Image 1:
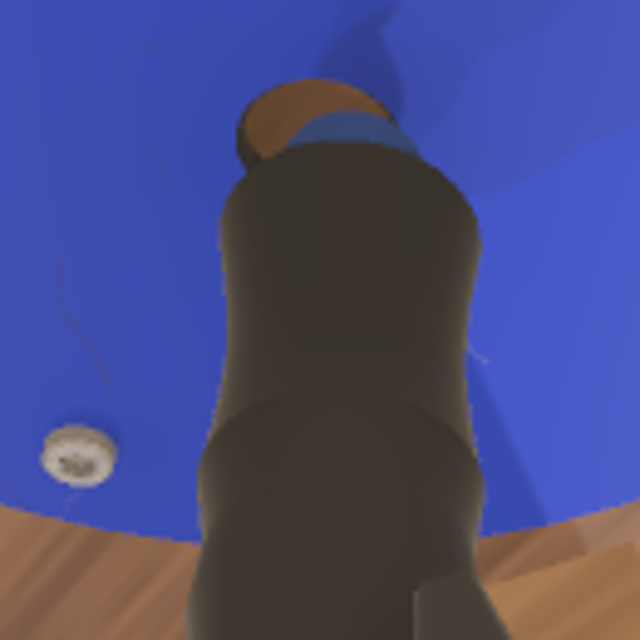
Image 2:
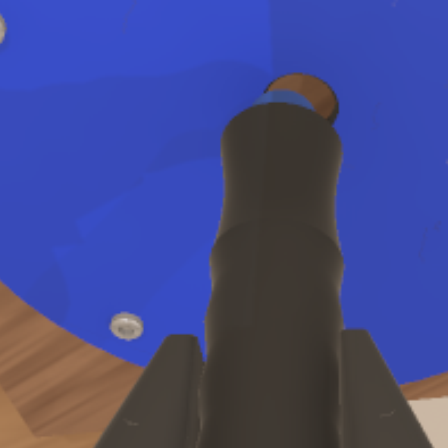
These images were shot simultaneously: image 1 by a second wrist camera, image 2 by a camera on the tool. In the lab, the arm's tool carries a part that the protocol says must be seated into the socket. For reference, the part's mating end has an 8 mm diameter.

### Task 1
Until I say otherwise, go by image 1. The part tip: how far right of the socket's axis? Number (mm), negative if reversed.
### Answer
+1.9
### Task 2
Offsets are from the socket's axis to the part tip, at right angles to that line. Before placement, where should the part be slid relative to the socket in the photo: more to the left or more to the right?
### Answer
It should be slid more to the left.
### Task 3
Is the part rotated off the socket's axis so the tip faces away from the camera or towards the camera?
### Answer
away
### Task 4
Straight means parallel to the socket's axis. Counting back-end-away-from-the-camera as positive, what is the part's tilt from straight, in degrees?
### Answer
-3 degrees
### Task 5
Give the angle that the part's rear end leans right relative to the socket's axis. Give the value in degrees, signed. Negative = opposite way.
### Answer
-1
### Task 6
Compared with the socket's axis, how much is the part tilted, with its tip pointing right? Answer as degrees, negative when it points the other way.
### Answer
+1
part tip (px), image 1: (353, 165)
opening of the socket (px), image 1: (319, 145)
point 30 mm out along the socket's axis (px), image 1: (311, 563)
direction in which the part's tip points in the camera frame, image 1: [-0.05, -0.83, 0.56]
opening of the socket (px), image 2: (300, 106)
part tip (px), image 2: (283, 115)
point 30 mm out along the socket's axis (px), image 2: (294, 282)
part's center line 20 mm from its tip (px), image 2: (278, 235)
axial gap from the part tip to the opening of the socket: 2.0 mm
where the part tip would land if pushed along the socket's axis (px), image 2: (283, 104)
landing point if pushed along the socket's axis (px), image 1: (354, 140)
